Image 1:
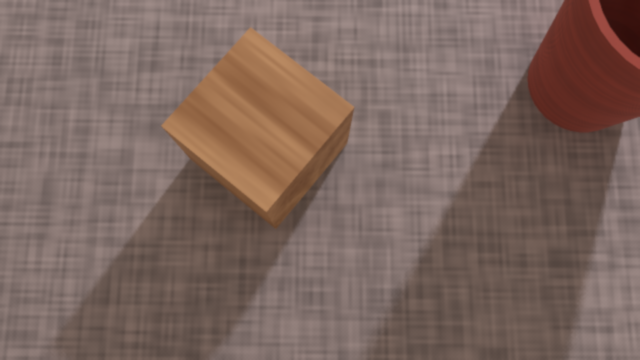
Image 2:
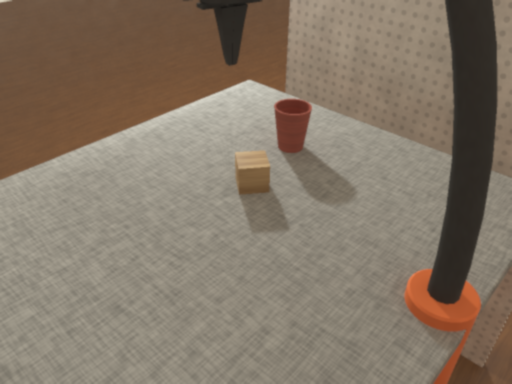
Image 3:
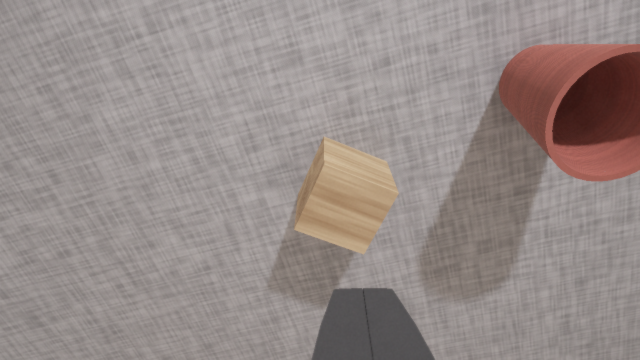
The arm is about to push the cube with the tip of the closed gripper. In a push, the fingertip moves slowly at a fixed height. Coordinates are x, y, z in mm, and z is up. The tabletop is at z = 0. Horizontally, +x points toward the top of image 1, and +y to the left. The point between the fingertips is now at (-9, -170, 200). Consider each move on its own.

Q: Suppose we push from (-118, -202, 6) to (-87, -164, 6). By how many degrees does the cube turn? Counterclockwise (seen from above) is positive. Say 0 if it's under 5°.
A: -24

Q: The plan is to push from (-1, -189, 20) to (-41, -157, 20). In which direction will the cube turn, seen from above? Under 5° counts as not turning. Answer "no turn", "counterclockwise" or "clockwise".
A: counterclockwise

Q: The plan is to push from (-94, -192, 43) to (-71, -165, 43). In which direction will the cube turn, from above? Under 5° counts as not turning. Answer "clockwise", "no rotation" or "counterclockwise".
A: no rotation

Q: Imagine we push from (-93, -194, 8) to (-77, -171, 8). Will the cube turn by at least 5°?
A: No

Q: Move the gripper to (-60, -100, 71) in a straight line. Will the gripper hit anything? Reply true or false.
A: false

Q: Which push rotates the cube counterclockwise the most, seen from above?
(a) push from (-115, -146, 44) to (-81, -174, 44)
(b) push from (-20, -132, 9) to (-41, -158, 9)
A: (a)
